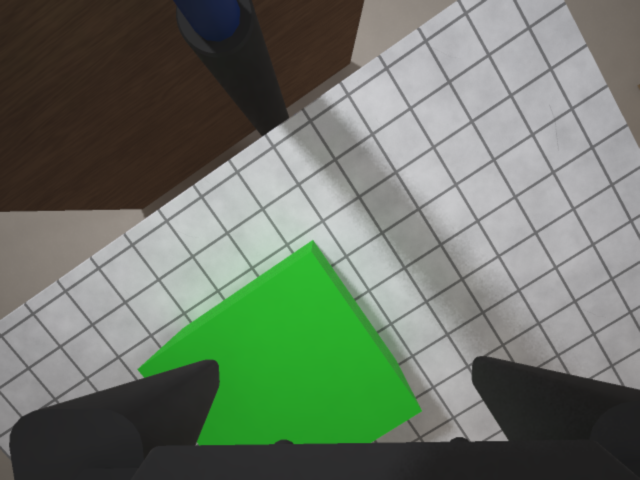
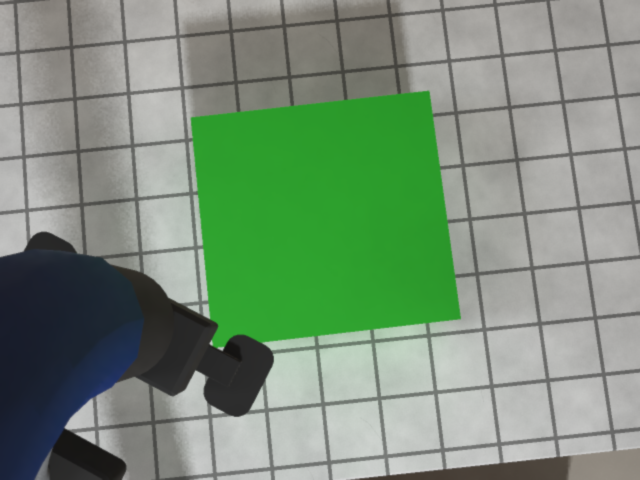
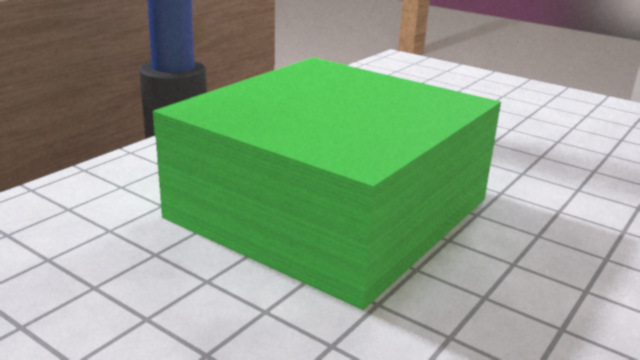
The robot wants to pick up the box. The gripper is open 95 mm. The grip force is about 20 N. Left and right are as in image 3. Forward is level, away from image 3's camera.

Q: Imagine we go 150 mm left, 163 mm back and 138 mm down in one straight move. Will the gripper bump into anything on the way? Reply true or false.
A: false
